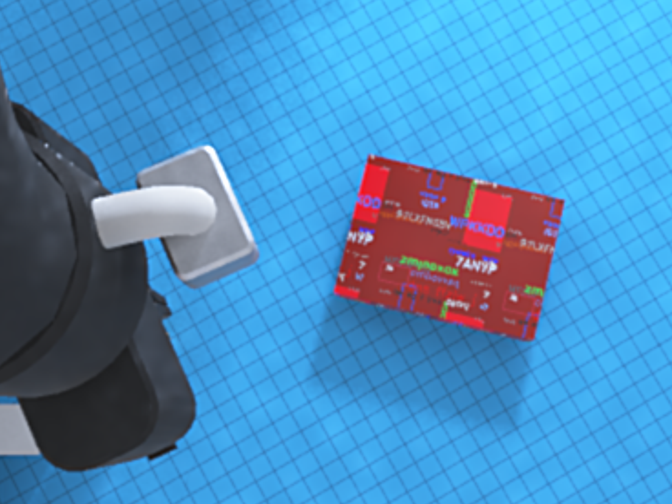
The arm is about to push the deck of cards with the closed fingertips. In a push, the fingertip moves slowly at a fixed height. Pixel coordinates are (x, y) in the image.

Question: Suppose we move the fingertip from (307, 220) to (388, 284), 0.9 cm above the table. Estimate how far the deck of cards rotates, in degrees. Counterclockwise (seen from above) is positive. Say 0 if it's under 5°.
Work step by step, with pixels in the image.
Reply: In the image, it goes mostly right.
The center of mass is at (449, 248).
The push's line passes below the center of mass.
Pushing right, below the center of mass, turns it counterclockwise.
Answer: 23
